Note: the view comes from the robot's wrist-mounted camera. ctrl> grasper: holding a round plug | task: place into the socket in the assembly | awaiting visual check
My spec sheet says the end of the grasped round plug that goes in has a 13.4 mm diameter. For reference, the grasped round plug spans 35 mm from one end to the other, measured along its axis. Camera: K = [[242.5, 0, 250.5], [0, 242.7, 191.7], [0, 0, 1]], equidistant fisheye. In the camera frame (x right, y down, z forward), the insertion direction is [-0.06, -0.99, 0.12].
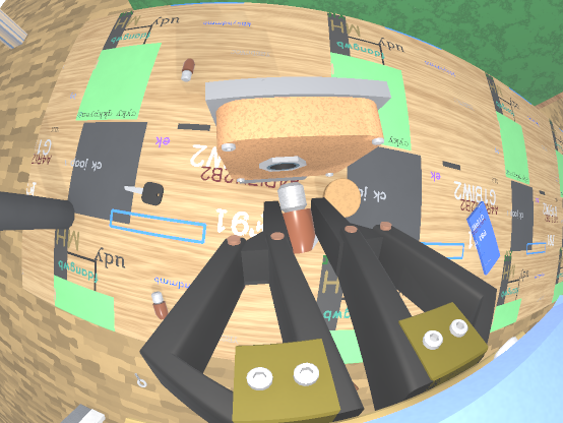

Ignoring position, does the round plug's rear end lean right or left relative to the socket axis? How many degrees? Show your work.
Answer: Tip at (289, 184)
30 mm back along its center line: (300, 242)
If it were straight, that would be at (293, 243)
The difference has a component of 6.3 px right
At about 1.97 px/mm, that's 6.3 / 1.97 = 3.2 mm
Its rear end leans asin(3.2 / 30) = 6° that way, so its tip points left
Final answer: Right, 6 degrees
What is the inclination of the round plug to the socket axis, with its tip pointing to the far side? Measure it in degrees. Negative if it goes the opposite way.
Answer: 0
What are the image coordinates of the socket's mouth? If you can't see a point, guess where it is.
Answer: (283, 166)
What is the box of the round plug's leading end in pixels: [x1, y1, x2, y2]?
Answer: [280, 182, 298, 186]
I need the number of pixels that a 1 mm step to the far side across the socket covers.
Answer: 0.4
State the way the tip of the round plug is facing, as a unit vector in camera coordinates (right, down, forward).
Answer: [-0.17, -0.98, 0.14]
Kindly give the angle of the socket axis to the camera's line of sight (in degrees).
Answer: 77 degrees
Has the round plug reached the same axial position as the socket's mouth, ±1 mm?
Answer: No
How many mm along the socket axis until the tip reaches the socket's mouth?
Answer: 9.4 mm
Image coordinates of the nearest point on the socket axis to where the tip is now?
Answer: (284, 184)
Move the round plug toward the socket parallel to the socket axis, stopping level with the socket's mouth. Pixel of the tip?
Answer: (287, 166)
